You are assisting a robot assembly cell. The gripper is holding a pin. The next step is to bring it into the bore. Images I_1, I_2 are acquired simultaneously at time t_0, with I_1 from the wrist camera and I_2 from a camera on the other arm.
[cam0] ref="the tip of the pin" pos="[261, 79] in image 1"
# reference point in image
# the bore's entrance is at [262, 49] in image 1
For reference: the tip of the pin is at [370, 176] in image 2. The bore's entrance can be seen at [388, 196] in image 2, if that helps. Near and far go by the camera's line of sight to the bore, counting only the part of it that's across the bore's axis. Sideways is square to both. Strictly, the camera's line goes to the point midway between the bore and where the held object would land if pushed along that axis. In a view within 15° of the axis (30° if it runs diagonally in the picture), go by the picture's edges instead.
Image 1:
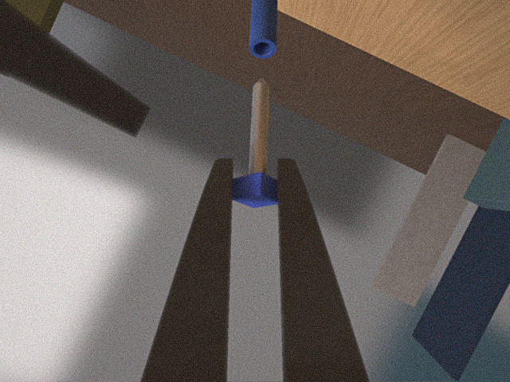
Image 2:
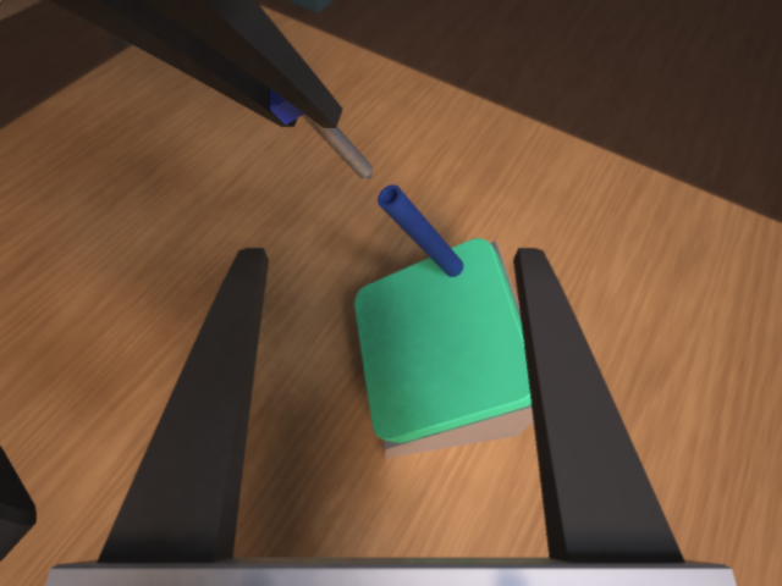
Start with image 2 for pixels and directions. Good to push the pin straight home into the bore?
Yes. It's lined up and straight, so push it straight in.
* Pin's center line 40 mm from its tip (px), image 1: [256, 200]
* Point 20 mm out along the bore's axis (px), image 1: [260, 102]
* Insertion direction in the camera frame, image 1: [0.04, -0.95, 0.31]
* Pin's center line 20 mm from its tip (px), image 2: [333, 136]
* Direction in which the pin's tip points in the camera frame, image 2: [0.48, 0.36, 0.80]
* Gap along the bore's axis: 11.8 mm
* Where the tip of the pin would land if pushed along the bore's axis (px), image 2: [388, 196]
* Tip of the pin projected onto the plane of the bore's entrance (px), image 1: [262, 48]
